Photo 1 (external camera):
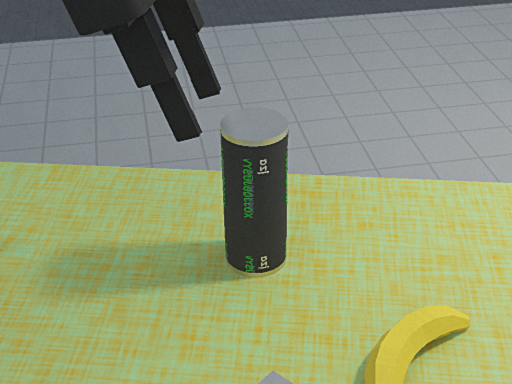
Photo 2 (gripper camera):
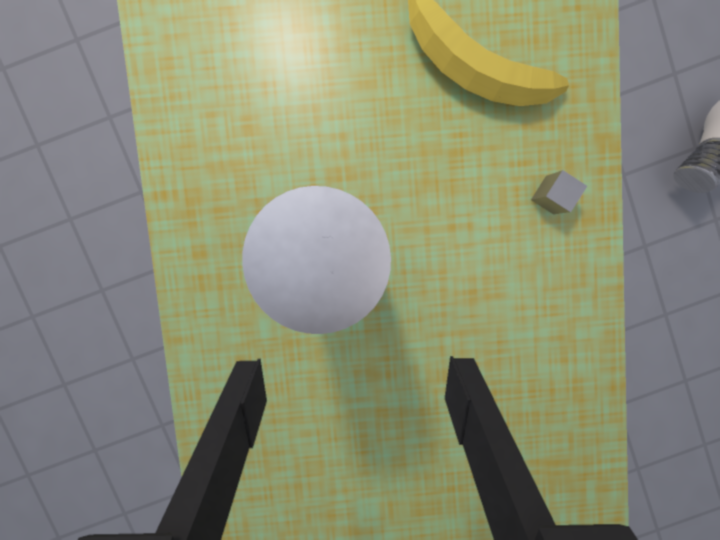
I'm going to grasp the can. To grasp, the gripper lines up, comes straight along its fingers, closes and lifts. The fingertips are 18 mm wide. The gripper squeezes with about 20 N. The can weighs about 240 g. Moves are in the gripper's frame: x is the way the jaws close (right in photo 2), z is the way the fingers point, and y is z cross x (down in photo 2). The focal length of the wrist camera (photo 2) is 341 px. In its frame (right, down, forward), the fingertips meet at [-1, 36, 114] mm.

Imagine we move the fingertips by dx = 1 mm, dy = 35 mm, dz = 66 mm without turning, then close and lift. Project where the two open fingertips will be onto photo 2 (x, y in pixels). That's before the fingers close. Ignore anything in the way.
[302, 344] and [412, 343]

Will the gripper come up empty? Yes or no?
Yes
